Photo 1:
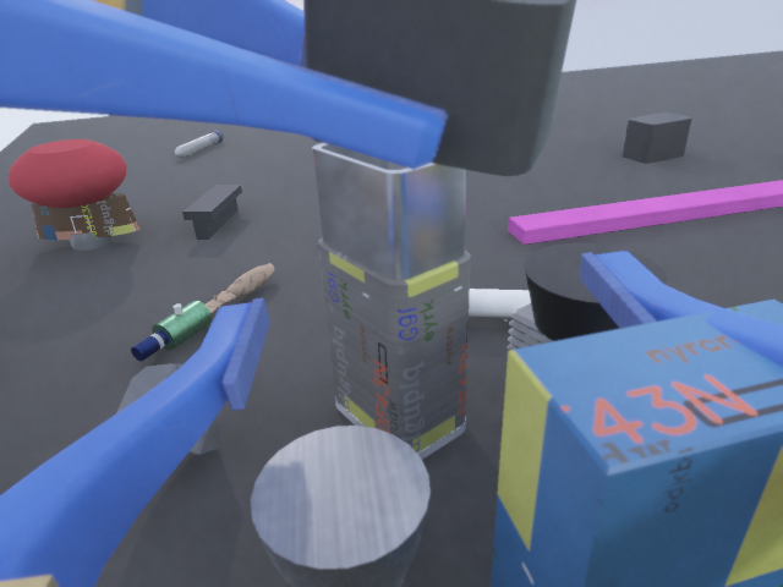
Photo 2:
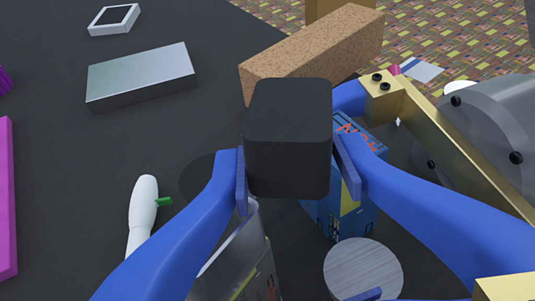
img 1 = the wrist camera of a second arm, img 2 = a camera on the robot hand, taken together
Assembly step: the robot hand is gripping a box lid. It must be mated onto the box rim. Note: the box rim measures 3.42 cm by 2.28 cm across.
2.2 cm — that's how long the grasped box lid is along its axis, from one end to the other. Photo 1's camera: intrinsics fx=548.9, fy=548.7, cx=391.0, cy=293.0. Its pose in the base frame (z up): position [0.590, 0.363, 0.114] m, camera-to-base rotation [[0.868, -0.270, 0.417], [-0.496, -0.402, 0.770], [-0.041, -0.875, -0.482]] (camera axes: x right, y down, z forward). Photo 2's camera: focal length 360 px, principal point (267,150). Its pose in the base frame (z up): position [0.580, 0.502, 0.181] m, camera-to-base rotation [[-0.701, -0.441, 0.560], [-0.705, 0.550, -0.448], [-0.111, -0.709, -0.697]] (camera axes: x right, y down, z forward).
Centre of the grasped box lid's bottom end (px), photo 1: (430,136)
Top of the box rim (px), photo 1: (386,150)
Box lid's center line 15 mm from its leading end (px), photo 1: (439,40)
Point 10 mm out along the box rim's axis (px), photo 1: (384,105)
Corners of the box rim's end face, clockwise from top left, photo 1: (307,146), (381,130), (474,153), (394,175)
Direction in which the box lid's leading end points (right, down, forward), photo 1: [-0.05, 0.84, 0.54]
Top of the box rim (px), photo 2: (205,224)
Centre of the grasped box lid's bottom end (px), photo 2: (291,160)
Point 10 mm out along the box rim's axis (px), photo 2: (198,206)
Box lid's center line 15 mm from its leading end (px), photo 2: (290,124)
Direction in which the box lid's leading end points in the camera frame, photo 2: [0.06, 0.78, 0.62]
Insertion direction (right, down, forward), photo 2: [0.11, 0.71, 0.70]
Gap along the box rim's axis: 11 mm
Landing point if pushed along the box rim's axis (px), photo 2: (293,180)
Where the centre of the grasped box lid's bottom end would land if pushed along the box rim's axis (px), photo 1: (430,196)

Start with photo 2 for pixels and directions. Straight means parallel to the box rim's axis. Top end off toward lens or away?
away

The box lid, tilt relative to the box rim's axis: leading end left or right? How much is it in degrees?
3.9° left

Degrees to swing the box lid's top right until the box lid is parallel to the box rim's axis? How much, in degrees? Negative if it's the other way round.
-3.9

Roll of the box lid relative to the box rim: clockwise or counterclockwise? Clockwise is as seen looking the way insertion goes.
Counterclockwise

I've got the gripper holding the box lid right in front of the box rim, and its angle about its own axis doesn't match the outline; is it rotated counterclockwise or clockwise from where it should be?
It's rotated 29.9° counterclockwise from where it should be.

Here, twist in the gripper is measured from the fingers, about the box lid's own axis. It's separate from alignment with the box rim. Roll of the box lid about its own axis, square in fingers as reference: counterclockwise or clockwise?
Clockwise

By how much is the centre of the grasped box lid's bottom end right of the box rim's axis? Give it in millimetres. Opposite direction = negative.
33

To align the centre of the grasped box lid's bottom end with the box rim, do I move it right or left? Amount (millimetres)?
33 mm left

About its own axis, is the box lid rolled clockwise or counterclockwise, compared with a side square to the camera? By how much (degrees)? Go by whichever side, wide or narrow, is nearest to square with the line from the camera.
5.4° clockwise

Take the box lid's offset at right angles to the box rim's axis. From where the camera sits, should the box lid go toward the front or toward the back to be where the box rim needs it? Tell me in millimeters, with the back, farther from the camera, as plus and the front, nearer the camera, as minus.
-10 mm
